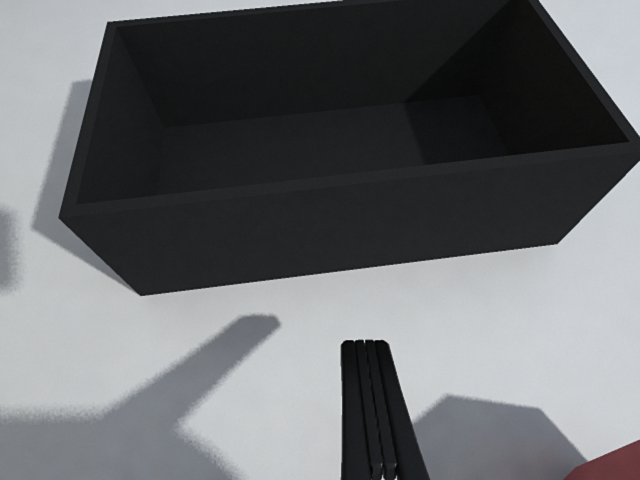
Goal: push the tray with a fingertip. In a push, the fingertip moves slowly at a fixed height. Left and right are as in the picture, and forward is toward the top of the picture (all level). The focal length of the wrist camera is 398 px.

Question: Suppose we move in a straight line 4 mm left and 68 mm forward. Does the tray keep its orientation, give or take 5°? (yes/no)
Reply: yes

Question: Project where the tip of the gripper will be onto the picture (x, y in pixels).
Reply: [342, 155]

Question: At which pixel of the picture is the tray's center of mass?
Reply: [337, 148]

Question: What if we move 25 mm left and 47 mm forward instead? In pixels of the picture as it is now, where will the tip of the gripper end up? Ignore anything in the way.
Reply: [279, 204]
